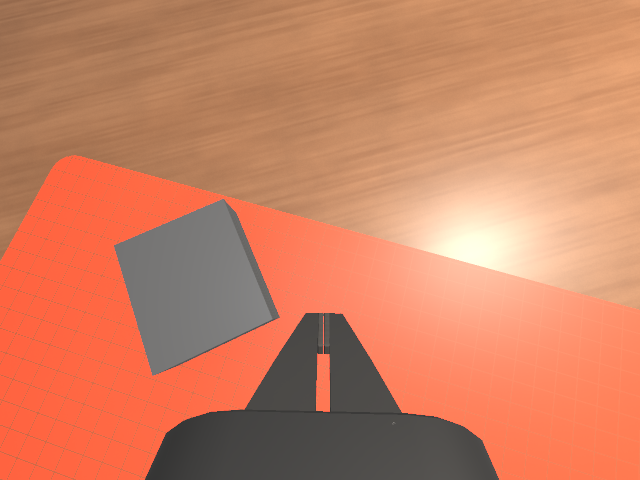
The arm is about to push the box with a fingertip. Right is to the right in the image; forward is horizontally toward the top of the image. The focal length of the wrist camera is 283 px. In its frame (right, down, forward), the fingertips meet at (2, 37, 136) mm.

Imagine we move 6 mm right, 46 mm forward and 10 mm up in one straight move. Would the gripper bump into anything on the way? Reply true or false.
false

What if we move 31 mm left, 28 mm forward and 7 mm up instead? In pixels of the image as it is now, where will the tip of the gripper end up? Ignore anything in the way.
(259, 256)
